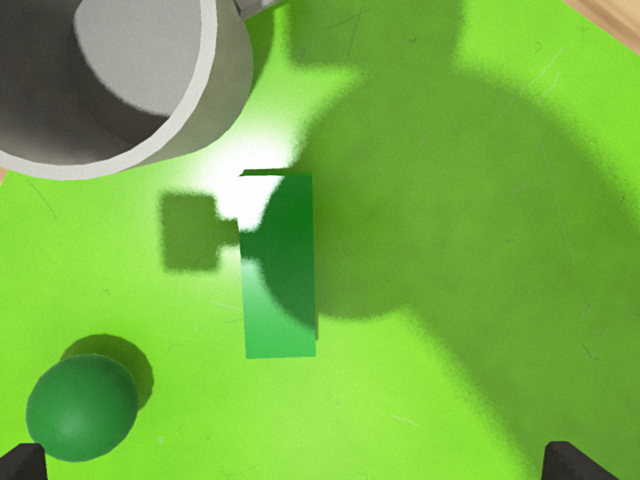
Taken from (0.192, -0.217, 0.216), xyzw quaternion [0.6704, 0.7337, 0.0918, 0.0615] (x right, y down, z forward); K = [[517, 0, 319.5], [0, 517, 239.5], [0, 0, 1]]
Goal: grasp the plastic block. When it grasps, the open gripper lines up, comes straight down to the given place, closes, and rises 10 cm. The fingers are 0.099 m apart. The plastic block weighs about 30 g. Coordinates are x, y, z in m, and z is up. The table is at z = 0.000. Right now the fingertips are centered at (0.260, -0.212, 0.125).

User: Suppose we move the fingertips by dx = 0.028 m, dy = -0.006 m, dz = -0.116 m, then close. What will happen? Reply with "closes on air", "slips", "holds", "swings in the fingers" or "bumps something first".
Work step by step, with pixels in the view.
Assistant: Open fingertips: (163, 352) and (394, 353)
Their height above the table: 0.010 m
Way in: clear.
The fingers overlap it by 0.006 m from their tips.
Width at the pads: 0.029 m
Once gripped, the pads press on it head-on.
Weight: about 30 g
Center of mass: (278, 265), 0.035 m horizontally from the middle of where it's gripped
The pads can hold that.
Answer: holds

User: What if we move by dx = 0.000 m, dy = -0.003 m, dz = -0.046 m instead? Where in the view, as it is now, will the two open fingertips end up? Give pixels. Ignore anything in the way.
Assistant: (113, 367) and (458, 367)

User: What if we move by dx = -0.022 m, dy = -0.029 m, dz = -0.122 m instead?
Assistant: (116, 230) and (354, 233)
